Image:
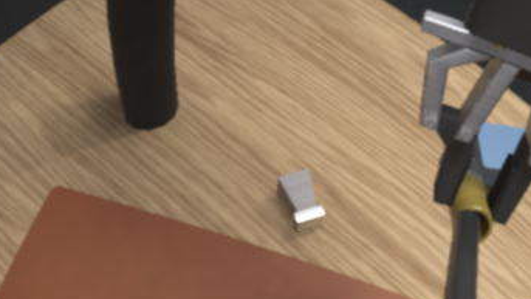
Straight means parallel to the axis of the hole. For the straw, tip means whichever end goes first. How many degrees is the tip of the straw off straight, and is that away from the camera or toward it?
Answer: 2°, away from the camera

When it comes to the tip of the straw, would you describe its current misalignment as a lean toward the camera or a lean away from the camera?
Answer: Away

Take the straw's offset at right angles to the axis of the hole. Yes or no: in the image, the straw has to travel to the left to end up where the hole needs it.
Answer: No

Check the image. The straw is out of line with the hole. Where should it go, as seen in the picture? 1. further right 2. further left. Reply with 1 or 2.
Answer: 1

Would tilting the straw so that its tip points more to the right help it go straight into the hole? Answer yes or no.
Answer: no

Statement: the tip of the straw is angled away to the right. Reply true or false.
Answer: true

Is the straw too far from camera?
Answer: No
